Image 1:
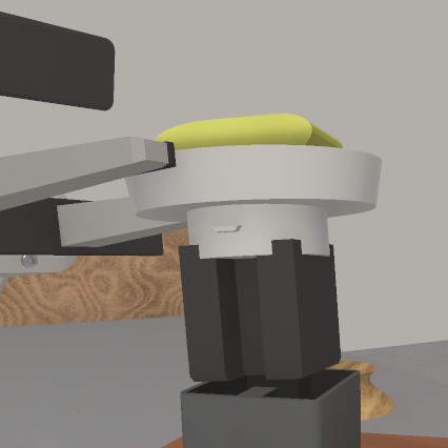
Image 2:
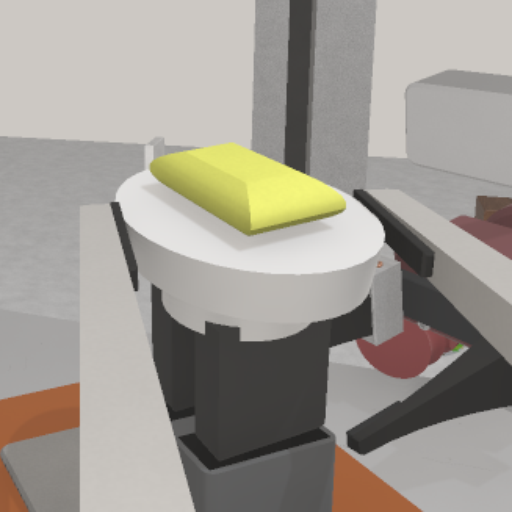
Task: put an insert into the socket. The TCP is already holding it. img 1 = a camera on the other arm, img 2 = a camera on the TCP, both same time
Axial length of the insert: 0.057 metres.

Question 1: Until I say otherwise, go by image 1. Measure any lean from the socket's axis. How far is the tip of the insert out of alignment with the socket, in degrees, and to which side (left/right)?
3 degrees, right

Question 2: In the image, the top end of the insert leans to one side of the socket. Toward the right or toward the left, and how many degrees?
Toward the left, 3°

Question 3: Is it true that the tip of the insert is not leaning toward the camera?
No

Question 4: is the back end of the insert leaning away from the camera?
yes

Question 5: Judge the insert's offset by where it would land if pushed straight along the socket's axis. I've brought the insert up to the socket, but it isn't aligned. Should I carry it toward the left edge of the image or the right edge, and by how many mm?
The right edge, 1 mm

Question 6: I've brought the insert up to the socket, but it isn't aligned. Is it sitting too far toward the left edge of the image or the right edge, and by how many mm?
The left edge, 1 mm

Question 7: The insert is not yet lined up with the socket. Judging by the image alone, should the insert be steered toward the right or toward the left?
Toward the right
